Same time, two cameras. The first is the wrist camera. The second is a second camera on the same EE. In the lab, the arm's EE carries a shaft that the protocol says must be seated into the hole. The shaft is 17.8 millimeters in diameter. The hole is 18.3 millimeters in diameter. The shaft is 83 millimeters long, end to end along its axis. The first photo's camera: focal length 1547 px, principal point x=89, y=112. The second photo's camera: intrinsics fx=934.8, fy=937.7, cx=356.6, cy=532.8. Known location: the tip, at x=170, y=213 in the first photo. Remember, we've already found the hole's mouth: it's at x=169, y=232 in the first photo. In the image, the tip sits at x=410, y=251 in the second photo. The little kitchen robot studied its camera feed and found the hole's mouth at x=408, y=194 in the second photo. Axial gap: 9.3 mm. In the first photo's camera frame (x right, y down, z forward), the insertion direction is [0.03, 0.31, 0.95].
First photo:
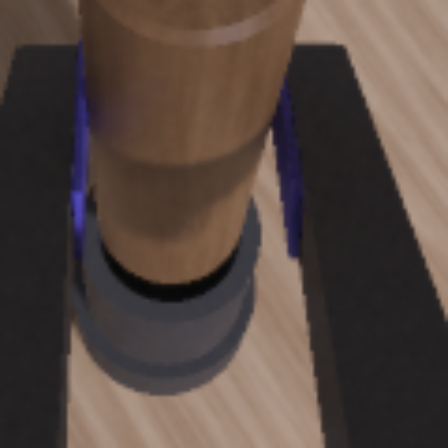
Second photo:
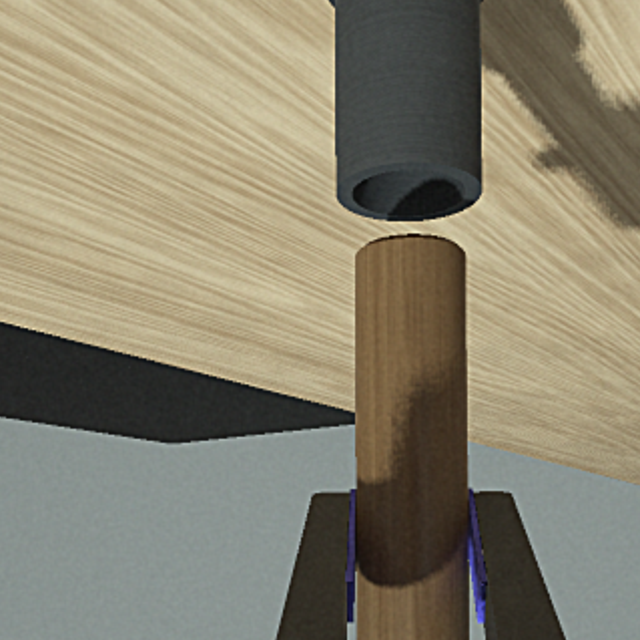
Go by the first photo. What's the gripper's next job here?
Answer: It's lined up and straight, so slide it straight in.
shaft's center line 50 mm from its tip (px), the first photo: x=182, y=79
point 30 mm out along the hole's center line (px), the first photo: x=176, y=168
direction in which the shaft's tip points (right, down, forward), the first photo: [0.03, 0.31, 0.95]
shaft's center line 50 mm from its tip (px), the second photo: x=412, y=565
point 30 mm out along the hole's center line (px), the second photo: x=409, y=380
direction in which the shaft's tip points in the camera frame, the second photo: [0.00, -1.00, 0.04]
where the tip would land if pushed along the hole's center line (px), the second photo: x=409, y=194
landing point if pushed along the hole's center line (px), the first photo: x=168, y=231
